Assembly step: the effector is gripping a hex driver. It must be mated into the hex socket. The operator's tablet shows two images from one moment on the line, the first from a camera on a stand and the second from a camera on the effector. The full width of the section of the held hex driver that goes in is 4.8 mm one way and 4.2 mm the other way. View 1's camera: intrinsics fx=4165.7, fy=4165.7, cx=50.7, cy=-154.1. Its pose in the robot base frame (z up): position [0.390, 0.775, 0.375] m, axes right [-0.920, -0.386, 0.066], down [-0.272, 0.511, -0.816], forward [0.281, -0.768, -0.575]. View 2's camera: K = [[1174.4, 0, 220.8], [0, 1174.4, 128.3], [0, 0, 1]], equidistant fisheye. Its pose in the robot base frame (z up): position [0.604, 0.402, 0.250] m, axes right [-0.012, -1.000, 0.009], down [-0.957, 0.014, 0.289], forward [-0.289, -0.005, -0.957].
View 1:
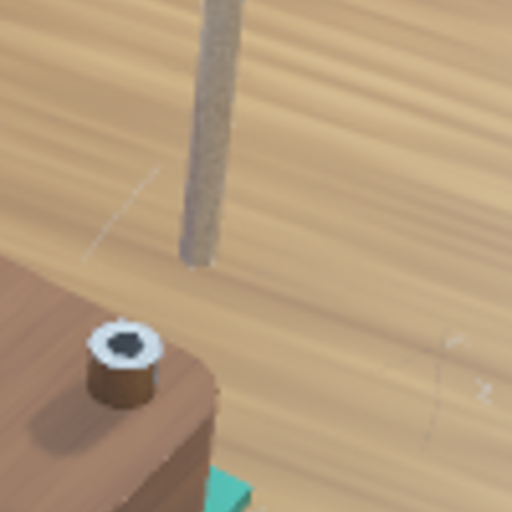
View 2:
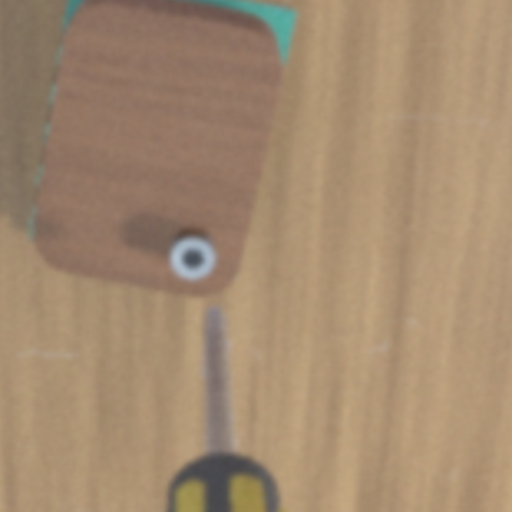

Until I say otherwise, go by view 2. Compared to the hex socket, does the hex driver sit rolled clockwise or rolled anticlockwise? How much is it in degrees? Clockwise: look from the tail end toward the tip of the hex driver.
Unclear from this view: probably between 5° clockwise and 28° anticlockwise. I'd look again from closer, or from another side.
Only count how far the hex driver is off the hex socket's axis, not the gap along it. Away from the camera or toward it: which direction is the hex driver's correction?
Toward the camera.
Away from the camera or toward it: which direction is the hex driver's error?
Away from the camera.
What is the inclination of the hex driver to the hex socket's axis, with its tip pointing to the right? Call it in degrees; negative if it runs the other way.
-1
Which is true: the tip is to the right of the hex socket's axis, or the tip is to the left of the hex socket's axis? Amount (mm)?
right, 5 mm
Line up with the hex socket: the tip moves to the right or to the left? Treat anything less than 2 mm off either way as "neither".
left
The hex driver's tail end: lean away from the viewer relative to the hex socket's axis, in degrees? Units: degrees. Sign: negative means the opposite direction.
-1
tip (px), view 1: [197, 257]
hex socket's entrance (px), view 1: [125, 344]
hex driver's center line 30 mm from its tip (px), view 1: [218, 62]
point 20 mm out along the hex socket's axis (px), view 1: [138, 221]
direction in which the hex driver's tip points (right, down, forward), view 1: [-0.06, 0.83, 0.56]
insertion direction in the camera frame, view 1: [-0.07, 0.82, 0.57]
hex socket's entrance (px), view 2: [192, 258]
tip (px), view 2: [214, 316]
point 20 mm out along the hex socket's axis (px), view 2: [191, 300]
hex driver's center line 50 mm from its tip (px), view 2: [220, 450]
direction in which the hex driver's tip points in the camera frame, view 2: [-0.02, -0.28, 0.96]
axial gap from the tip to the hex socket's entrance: 13 mm
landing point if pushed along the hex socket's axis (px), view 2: [214, 288]
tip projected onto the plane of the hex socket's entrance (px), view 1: [188, 340]
